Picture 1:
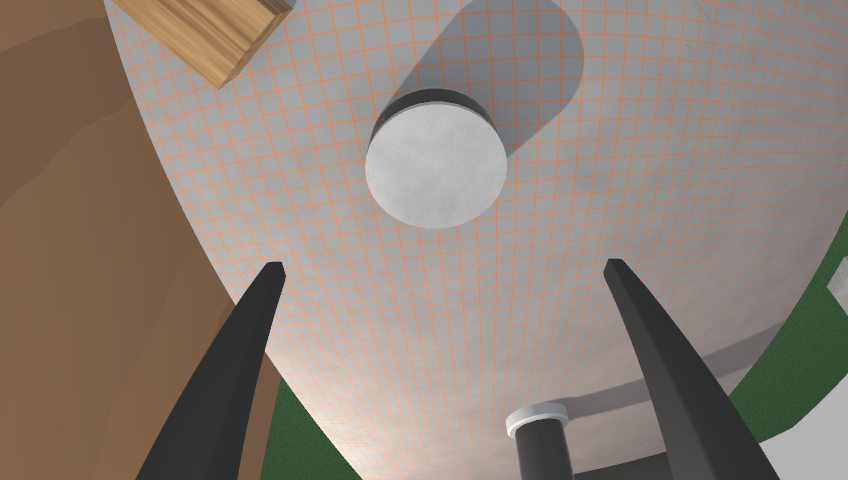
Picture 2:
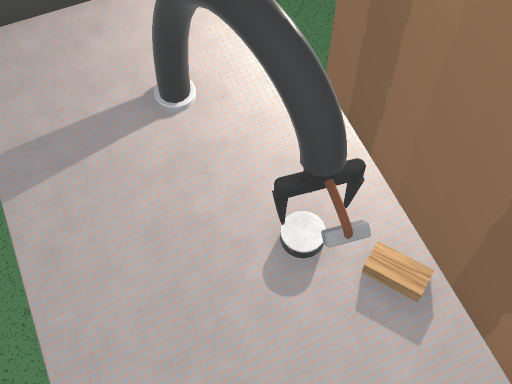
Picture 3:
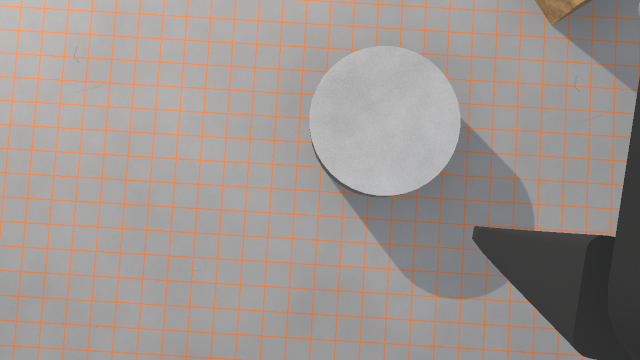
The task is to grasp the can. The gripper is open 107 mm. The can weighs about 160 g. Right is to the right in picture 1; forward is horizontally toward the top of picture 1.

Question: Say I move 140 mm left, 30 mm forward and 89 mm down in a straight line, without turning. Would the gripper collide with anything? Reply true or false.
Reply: false
